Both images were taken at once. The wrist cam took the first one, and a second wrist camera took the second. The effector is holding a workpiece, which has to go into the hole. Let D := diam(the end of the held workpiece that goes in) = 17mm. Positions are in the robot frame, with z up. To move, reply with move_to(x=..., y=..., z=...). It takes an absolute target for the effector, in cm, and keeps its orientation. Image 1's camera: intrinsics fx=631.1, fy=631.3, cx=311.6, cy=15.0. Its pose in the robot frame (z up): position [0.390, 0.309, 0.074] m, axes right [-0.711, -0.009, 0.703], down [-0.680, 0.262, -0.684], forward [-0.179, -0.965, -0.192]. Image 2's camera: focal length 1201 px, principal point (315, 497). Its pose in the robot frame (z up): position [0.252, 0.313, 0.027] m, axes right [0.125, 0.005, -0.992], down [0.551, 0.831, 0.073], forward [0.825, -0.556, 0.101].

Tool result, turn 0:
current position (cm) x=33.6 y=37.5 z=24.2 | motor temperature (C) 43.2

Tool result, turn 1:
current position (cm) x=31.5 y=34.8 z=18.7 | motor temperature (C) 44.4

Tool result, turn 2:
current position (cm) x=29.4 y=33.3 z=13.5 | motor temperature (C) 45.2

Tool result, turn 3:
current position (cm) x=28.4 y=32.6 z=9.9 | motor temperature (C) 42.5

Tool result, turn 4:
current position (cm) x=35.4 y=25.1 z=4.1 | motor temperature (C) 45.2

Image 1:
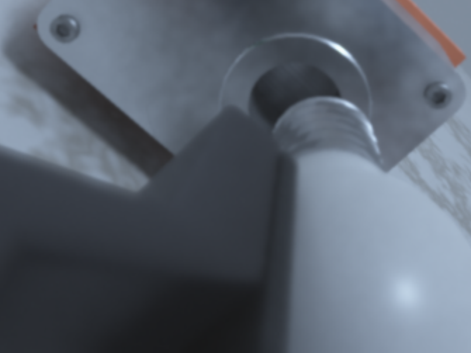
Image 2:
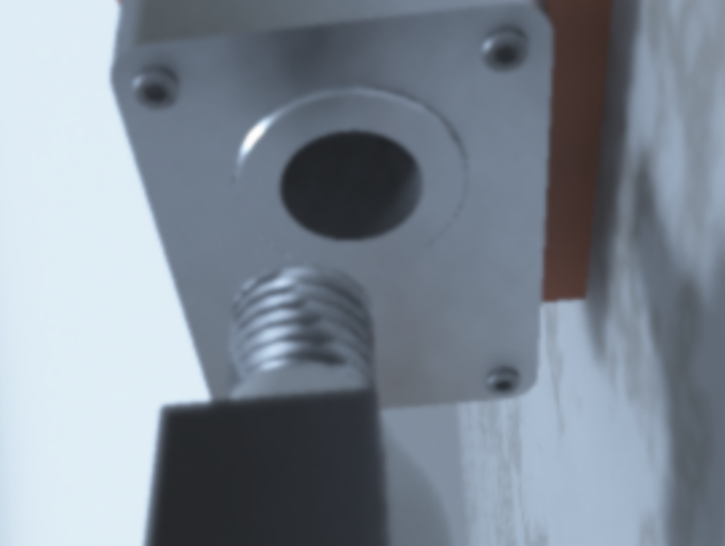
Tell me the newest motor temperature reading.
45.2 C

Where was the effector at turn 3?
x=28.4 y=32.6 z=9.9

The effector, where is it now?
x=35.4 y=25.1 z=4.1

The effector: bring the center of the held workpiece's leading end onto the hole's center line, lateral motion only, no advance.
move_to(x=35.5, y=25.1, z=3.5)
